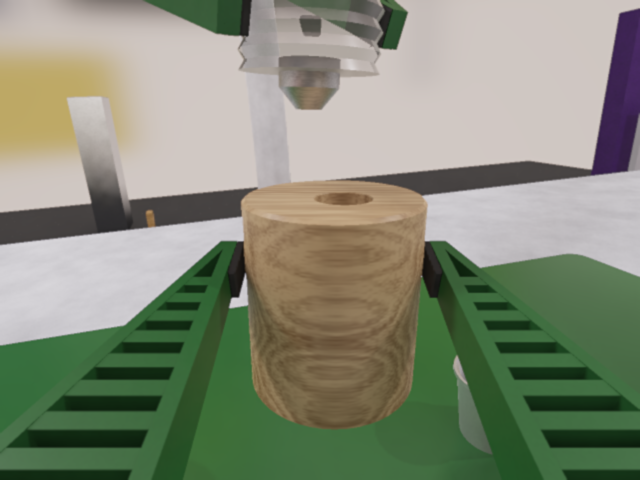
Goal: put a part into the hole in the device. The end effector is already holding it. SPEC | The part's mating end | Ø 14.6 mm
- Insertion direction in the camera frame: [0.00, 0.95, 0.32]
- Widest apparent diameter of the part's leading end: 26 px
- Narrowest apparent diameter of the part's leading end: 1 px
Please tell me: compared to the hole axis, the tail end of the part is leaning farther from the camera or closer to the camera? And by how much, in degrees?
Closer, 1°
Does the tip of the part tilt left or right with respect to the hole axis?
Left
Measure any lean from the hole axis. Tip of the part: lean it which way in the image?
Right
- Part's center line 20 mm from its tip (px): (310, 16)
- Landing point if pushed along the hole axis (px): (309, 200)
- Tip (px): (308, 109)
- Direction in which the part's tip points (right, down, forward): [-0.03, 0.94, 0.33]
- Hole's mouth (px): (343, 198)
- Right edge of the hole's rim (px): (372, 198)
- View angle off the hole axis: 77°
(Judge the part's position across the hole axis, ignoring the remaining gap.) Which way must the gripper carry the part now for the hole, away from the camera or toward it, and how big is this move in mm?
Away from the camera, 2.9 mm.
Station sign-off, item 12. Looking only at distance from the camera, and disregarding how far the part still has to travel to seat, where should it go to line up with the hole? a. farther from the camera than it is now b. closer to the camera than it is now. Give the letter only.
a
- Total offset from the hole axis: 9.4 mm
